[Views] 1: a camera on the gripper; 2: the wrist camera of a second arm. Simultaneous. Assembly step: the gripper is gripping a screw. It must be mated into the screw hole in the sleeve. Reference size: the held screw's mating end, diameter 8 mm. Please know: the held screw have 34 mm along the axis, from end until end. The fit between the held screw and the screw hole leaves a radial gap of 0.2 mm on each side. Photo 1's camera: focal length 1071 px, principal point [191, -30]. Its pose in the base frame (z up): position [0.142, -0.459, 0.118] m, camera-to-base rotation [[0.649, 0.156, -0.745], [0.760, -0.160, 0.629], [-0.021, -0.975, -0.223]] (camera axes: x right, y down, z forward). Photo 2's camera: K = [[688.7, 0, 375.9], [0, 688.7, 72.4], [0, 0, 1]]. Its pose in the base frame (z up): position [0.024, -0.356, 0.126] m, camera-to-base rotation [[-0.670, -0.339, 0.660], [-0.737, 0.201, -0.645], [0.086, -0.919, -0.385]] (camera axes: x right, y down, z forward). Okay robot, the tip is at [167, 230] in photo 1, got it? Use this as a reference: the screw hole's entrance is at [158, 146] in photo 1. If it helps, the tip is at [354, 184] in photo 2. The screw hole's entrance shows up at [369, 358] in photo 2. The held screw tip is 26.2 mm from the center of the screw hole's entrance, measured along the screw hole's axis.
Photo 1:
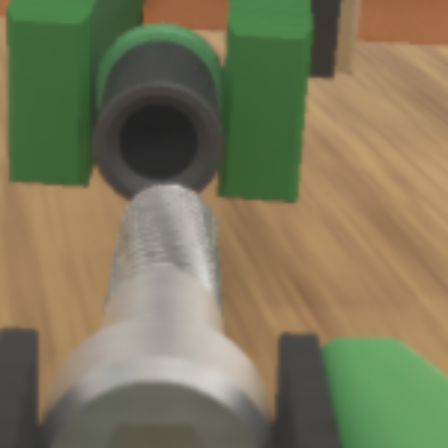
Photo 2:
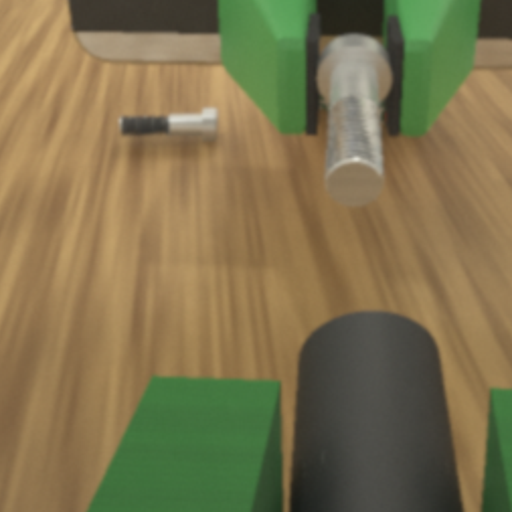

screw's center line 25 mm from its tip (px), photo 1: [159, 392]
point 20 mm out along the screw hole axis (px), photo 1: [155, 217]
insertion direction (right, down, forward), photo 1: [-0.02, -0.14, 0.99]
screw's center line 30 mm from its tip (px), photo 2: [354, 74]
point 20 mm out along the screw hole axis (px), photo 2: [363, 224]
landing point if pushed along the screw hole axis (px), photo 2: [359, 349]
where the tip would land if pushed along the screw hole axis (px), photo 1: [168, 133]
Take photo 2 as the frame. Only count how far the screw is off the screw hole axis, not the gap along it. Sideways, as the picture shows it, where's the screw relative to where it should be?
Too far left
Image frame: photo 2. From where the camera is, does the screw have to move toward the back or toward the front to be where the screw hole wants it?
back
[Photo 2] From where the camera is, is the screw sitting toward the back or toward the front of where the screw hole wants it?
front
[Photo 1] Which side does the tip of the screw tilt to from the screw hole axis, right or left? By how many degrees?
right, 1°
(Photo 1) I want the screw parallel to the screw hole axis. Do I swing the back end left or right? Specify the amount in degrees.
right, 1°
